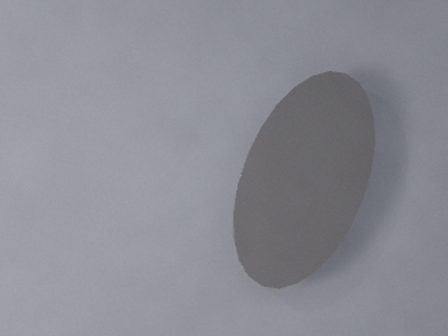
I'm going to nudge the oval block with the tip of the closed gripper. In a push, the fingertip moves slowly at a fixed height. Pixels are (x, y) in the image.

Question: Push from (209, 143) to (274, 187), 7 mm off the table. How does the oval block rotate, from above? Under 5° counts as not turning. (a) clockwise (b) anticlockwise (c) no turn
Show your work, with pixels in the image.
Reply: In the image, it goes mostly right.
The center of mass is at (302, 179).
The push's line passes below the center of mass.
Pushing right, below the center of mass, turns it counterclockwise.
Answer: b
